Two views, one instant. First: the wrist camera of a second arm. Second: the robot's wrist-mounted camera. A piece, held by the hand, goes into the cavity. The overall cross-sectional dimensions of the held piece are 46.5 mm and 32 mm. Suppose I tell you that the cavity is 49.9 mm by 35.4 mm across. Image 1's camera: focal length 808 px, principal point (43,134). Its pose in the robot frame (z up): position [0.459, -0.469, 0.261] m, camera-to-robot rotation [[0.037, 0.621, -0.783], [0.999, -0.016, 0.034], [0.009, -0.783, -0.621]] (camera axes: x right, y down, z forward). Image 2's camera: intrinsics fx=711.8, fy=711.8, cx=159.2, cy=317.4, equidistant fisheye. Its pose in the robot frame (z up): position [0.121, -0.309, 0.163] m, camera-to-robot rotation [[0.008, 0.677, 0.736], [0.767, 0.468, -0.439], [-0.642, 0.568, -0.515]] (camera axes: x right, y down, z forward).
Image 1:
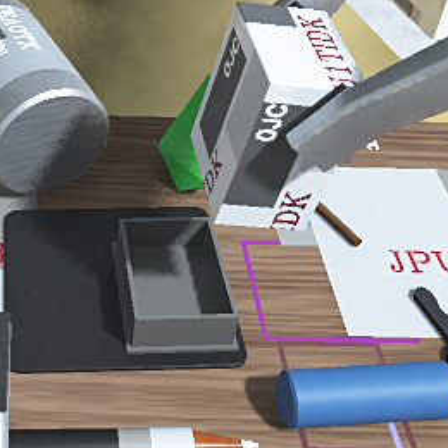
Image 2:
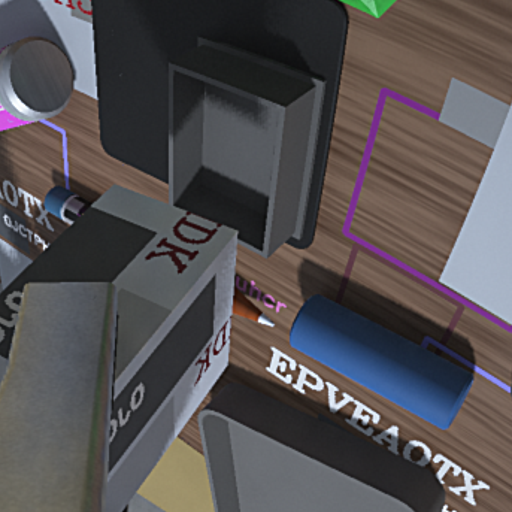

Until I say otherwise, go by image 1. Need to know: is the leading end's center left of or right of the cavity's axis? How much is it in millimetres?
19 mm right

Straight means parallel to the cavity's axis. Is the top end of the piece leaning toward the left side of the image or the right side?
Right side

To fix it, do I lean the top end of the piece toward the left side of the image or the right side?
Left side

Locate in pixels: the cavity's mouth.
(175,264)

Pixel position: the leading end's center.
(243,181)

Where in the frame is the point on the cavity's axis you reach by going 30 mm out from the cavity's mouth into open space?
(184,210)

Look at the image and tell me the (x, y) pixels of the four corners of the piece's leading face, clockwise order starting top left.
(191,137), (269,144), (302,230), (214,223)

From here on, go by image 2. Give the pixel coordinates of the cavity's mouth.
(220,163)

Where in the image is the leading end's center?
(175,278)

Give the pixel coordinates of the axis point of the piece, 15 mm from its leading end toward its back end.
(142,318)

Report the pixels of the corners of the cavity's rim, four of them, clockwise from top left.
(173,69), (278,111), (262,251), (172,205)

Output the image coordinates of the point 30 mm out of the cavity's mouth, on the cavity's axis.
(153,212)

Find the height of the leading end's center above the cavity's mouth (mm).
45

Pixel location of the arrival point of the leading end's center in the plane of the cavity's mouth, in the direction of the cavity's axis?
(276,192)

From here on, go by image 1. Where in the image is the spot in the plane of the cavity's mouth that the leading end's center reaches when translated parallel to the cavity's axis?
(225,266)

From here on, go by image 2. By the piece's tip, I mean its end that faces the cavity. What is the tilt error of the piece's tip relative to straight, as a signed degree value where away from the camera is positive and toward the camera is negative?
+3°

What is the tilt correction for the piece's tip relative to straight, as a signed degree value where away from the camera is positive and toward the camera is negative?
-3°
